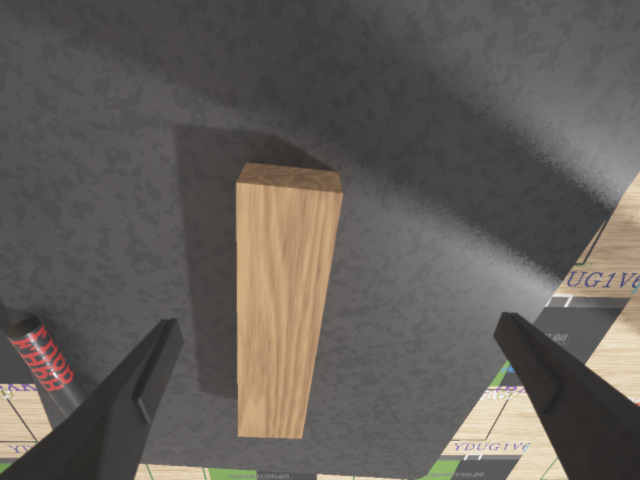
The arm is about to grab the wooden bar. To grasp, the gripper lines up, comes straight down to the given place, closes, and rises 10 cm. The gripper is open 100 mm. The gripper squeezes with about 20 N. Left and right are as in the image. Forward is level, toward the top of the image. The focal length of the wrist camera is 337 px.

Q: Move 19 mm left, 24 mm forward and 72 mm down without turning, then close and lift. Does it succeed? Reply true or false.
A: true

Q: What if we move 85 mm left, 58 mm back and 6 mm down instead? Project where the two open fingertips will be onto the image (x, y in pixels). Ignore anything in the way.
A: (7, 425) and (252, 418)

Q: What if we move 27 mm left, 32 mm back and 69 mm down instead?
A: (184, 277) and (370, 274)

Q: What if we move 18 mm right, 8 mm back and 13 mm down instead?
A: (248, 318) and (523, 313)

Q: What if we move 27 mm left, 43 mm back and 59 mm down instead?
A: (183, 306) and (371, 302)

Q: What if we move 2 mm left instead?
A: (175, 329) and (491, 323)

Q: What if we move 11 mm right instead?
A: (215, 329) and (529, 322)

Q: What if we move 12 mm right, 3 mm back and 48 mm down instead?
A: (244, 252) and (469, 249)

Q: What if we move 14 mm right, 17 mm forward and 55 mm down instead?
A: (246, 204) and (478, 202)
